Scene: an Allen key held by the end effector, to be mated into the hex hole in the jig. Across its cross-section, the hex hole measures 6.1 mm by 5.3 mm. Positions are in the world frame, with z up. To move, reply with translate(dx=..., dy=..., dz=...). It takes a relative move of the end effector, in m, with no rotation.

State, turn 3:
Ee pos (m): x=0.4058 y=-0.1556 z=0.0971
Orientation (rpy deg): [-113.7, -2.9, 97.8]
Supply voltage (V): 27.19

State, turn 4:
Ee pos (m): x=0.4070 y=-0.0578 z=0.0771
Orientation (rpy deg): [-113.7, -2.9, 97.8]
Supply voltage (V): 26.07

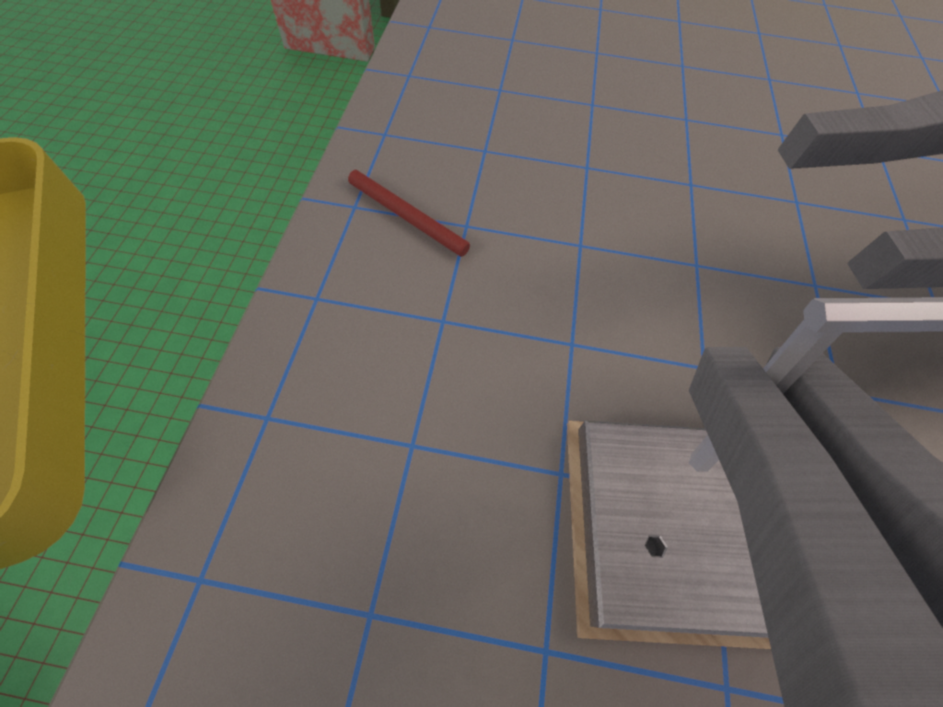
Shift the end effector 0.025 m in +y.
translate(dx=0.0000, dy=0.0250, dz=0.0000)

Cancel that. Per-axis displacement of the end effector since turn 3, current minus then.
x=0.0012 y=0.0978 z=-0.0200
